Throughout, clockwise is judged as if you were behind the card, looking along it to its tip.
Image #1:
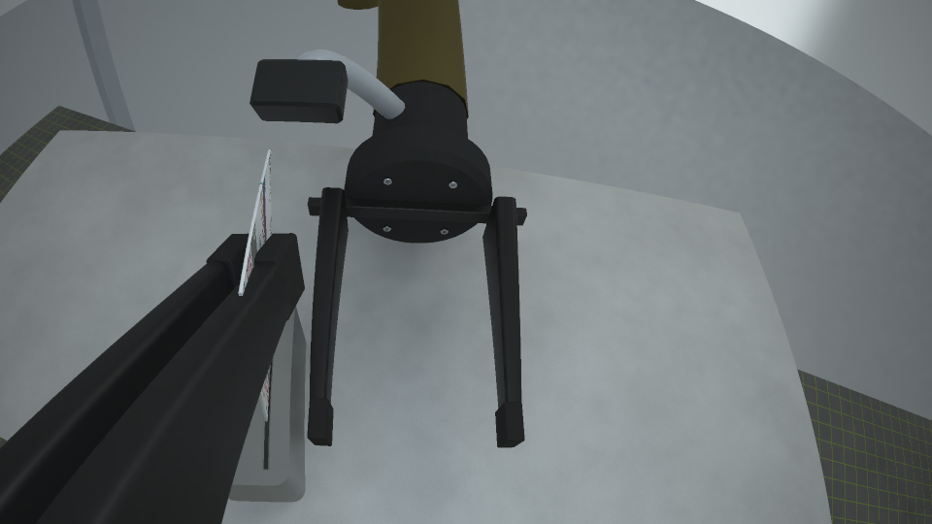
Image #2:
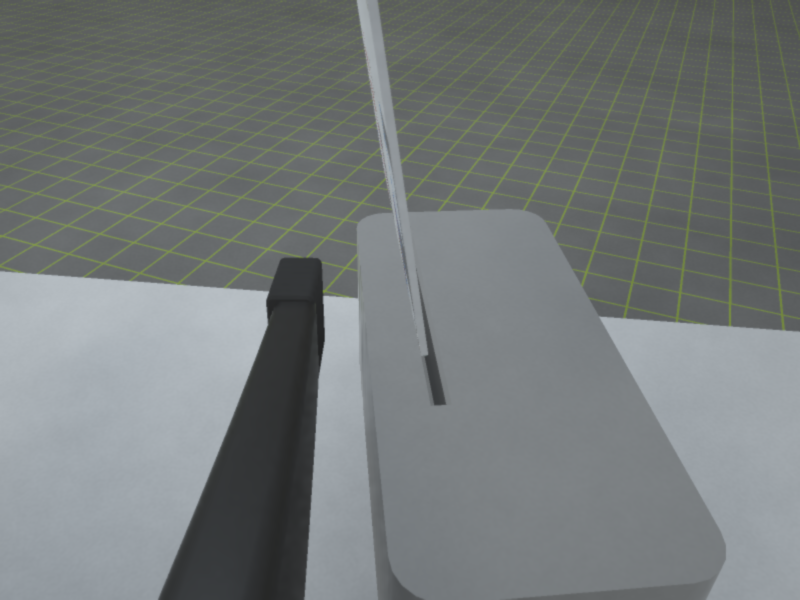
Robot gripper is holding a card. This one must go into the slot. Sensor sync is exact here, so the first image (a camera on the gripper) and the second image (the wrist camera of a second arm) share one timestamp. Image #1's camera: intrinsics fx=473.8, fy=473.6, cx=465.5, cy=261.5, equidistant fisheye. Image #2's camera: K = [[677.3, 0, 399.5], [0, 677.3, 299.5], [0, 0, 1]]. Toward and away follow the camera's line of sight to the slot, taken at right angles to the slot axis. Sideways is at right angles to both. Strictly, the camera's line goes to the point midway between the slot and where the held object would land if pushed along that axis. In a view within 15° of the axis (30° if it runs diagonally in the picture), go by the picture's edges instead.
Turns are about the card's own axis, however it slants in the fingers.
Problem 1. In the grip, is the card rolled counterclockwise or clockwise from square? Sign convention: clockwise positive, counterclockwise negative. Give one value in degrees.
-8
